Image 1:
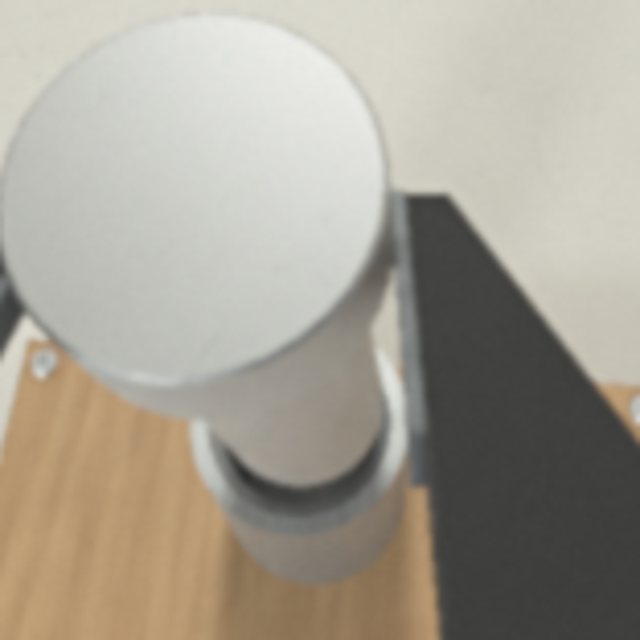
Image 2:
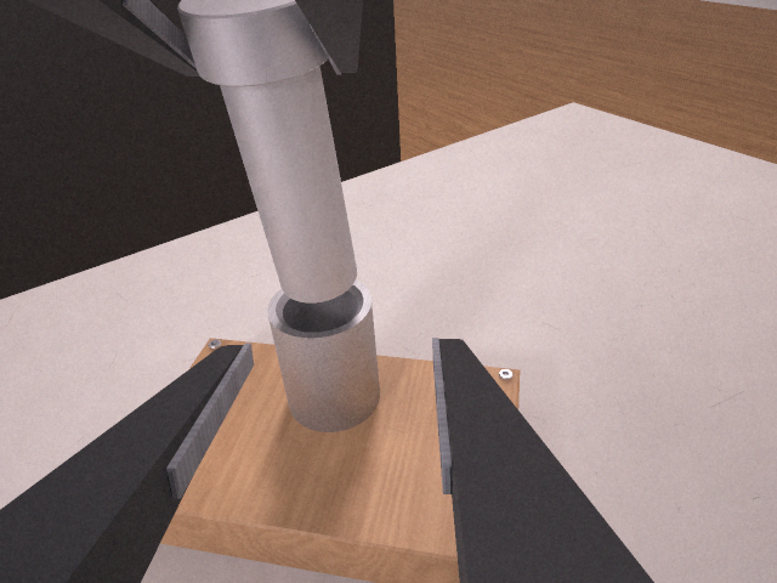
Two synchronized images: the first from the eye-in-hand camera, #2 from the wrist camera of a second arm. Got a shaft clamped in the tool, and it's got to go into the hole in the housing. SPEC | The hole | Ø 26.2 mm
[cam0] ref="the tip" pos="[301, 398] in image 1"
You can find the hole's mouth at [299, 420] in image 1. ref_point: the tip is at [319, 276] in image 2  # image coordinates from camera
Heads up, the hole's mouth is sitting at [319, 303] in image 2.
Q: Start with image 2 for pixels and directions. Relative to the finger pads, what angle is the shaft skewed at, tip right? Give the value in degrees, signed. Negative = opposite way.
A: 2
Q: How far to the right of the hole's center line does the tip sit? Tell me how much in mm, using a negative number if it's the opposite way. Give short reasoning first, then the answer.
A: Tip at [319, 276], hole at [319, 303]
Gap along the axis ≈ 11.5 mm
Pushed straight in, it lands at [323, 303]
Its miss has a component of 3.4 px right
Scale that way ≈ 2.94 px/mm
Offset = 3.4 / 2.94 = 1.2 mm
Answer: 1.2
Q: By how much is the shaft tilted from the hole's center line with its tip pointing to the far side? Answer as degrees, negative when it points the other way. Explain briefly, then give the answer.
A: If it were straight, the shaft would be seen about 56° from end-on
It's seen about 51° from end-on
Its top leans 56 - 51 = 5° to the near side, so its tip points to the far side
Answer: 5
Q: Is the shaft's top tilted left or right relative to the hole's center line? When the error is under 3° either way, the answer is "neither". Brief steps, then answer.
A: Tip at [319, 276]
50 mm back along its center line: [285, 138]
If it were straight, that would be at [296, 130]
The difference has a component of 11.8 px left
At about 3.64 px/mm, that's 11.8 / 3.64 = 3.2 mm
Its top leans asin(3.2 / 50) = 4° that way, so its tip points right
Answer: left
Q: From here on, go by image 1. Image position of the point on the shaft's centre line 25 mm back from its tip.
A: [281, 359]
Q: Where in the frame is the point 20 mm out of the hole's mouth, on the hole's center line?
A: [289, 380]
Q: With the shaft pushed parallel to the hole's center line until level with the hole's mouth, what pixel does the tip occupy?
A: [306, 420]
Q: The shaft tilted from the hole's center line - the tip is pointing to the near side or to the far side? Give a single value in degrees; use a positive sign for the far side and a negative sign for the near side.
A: 5
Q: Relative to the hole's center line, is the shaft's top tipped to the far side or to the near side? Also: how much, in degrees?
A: 5° to the near side
